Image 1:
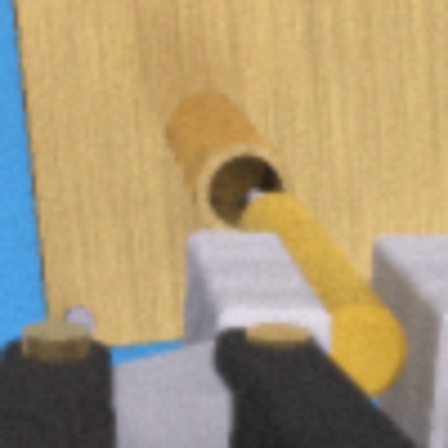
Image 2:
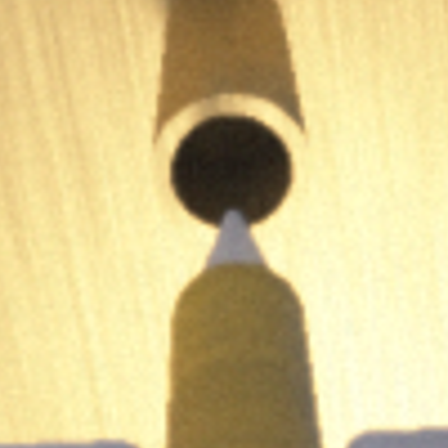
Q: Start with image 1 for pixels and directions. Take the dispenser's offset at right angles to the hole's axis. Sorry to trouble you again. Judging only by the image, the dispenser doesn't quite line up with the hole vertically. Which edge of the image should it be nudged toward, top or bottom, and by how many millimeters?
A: Bottom, 1 mm

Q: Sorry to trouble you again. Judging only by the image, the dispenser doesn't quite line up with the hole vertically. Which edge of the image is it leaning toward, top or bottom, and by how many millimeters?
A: Top, 1 mm

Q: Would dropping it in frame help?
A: Yes
